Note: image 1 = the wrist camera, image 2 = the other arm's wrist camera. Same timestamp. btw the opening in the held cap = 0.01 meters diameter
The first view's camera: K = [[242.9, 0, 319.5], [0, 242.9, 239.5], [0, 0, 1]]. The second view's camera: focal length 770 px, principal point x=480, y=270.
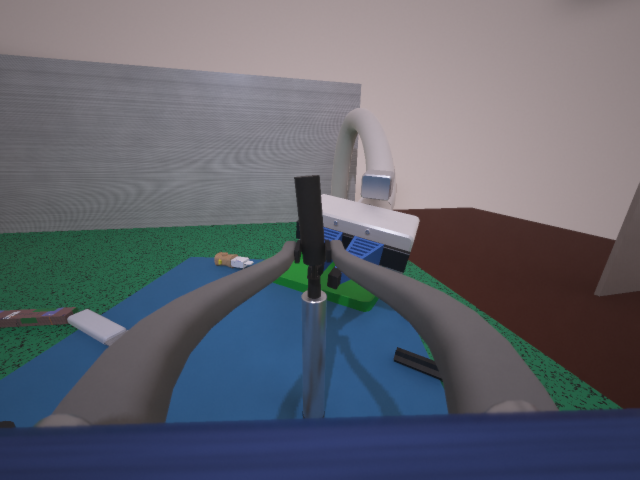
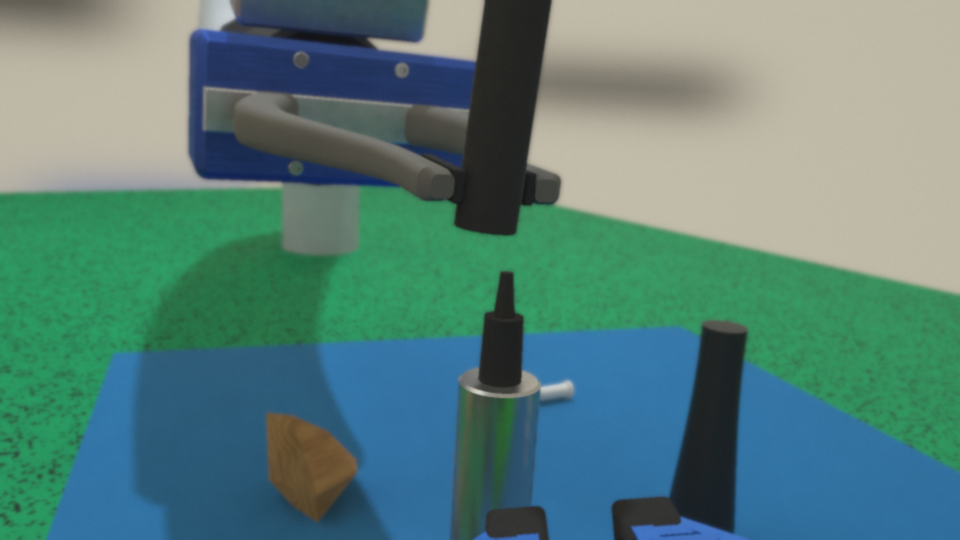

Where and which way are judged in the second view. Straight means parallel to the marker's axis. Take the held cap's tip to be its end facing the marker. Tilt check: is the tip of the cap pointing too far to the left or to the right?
left

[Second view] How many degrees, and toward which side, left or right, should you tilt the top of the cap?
4.8 degrees, left

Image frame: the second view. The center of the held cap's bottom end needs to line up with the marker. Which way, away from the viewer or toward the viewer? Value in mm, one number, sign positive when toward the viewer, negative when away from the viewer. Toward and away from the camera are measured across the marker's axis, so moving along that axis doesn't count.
10.1
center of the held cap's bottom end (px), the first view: x=314, y=261
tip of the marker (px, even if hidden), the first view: x=314, y=263
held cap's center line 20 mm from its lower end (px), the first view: x=311, y=227
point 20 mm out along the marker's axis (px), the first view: x=314, y=233
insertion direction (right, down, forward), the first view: [-0.01, 0.95, 0.31]
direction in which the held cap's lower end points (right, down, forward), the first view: [0.08, 0.95, 0.30]
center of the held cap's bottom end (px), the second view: x=484, y=229
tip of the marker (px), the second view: x=506, y=272
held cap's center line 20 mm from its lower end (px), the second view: x=499, y=132
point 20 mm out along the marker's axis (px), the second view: x=513, y=170
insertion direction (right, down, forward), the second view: [-0.06, 0.97, 0.22]
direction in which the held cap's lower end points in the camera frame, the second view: [-0.14, 0.97, 0.19]
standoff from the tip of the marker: 6.5 mm
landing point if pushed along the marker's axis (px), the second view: x=483, y=260
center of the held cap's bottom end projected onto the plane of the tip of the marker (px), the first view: x=314, y=271
